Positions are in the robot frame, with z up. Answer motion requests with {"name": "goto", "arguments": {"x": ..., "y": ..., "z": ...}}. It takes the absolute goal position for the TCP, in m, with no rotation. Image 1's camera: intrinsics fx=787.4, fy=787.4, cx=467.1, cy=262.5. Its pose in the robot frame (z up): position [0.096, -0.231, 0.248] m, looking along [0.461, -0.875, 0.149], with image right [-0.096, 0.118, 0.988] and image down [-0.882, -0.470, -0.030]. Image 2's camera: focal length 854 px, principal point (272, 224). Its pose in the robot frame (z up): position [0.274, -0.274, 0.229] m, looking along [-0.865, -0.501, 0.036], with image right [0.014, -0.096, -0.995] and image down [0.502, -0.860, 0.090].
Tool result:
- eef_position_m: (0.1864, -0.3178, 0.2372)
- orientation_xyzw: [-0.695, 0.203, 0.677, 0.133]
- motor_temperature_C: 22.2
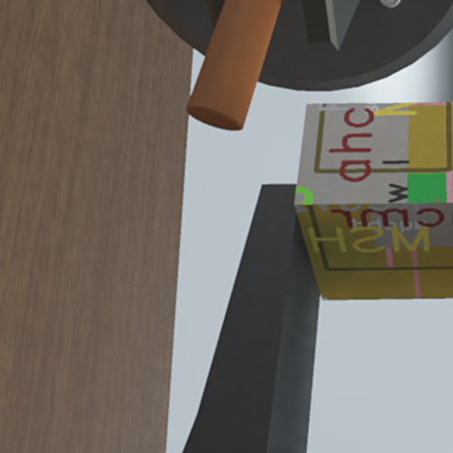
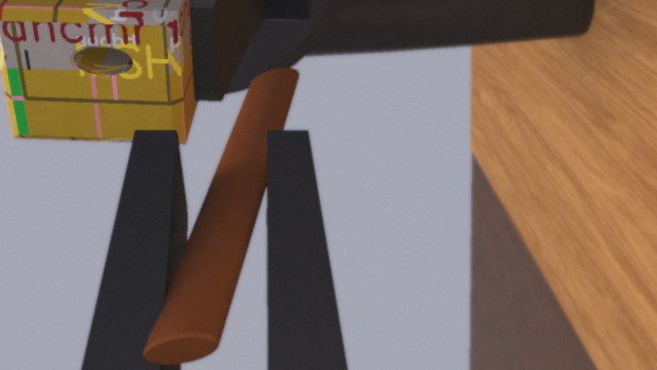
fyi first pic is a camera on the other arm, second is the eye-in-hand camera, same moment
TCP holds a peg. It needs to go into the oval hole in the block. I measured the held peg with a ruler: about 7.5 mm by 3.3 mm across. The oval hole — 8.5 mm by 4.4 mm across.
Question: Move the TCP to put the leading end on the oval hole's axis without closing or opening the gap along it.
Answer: {"name": "goto", "arguments": {"x": 0.1846, "y": -0.3148, "z": 0.2615}}
